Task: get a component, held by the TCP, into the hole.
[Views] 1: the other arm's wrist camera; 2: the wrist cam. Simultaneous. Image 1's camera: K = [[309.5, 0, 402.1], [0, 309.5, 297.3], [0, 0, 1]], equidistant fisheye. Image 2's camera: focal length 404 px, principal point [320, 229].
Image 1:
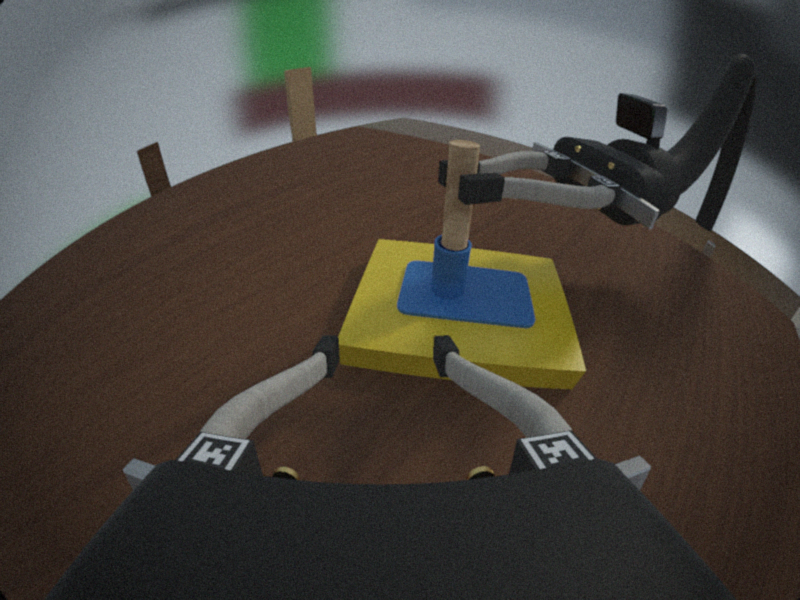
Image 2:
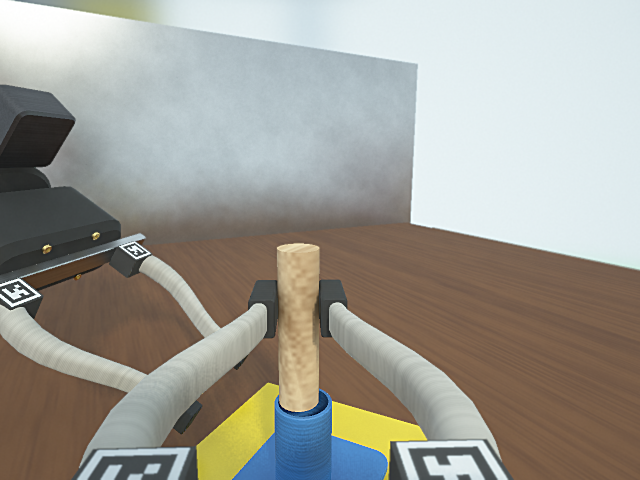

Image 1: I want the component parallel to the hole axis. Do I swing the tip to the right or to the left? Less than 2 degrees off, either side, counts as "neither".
neither
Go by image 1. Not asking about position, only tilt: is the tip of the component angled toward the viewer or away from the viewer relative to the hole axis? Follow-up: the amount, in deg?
away, 0.1 degrees
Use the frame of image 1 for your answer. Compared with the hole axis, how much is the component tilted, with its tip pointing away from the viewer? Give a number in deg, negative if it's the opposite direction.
0.1
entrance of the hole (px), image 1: [453, 242]
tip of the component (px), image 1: [454, 243]
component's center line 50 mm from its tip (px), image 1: [462, 167]
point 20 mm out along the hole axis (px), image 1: [456, 214]
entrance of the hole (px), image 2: [303, 401]
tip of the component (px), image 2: [299, 399]
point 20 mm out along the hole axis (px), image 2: [303, 356]
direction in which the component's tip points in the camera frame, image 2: [0.00, 0.98, 0.17]
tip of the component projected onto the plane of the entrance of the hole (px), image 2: [299, 401]
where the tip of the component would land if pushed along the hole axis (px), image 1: [454, 244]
